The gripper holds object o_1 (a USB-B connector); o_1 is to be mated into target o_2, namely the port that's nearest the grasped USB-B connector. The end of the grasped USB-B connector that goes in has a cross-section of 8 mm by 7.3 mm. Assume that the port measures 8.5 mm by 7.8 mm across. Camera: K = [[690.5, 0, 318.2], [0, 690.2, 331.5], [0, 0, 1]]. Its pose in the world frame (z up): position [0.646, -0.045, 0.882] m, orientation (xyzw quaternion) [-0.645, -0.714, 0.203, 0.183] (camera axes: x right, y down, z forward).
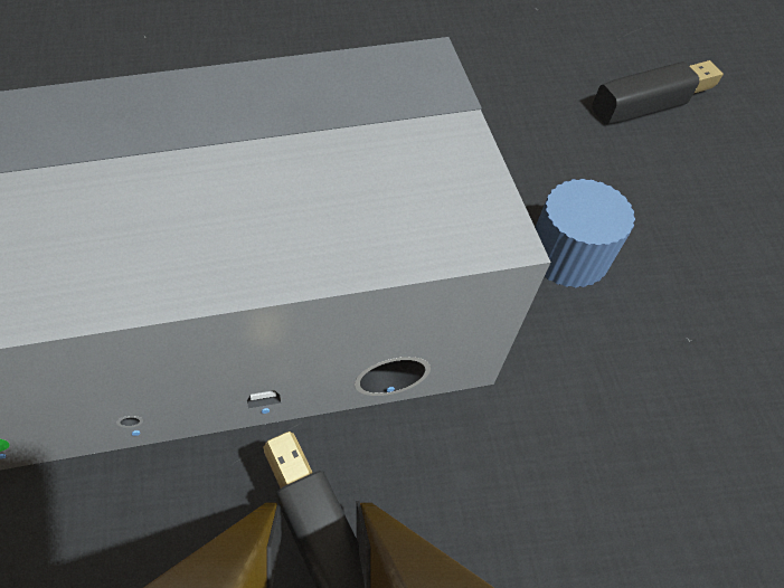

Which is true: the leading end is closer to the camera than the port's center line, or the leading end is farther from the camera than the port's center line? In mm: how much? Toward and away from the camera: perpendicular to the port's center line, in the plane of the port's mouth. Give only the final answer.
Closer, 3 mm
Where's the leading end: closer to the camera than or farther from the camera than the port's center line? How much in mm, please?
Closer, 3 mm
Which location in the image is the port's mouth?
(263, 399)
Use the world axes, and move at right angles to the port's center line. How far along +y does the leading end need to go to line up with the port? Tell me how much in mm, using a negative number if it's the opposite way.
-2
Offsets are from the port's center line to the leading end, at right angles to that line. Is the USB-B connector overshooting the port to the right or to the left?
right
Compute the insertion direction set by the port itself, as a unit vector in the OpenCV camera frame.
[-0.19, -0.84, 0.52]
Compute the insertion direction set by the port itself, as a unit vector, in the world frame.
[-0.96, -0.29, 0.00]
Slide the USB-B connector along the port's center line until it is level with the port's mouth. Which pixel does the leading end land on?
(270, 392)
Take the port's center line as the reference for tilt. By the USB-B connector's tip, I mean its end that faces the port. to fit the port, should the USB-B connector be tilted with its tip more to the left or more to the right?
right
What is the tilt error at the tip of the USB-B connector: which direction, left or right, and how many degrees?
Left, 15°
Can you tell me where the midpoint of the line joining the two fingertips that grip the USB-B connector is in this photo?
(318, 519)
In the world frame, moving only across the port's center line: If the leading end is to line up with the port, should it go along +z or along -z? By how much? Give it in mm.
-z, 3 mm
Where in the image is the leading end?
(278, 440)
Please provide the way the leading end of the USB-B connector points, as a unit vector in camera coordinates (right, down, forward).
[-0.43, -0.81, 0.39]
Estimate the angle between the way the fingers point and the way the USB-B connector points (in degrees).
67 degrees
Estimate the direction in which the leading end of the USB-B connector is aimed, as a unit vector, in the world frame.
[-0.85, -0.52, 0.10]
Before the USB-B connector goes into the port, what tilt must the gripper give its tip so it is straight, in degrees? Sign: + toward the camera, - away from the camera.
-6°
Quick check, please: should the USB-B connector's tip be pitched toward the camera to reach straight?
No
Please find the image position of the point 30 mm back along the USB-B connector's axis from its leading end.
(333, 557)
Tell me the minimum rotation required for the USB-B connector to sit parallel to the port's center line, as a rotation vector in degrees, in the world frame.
[2, -6, -15]
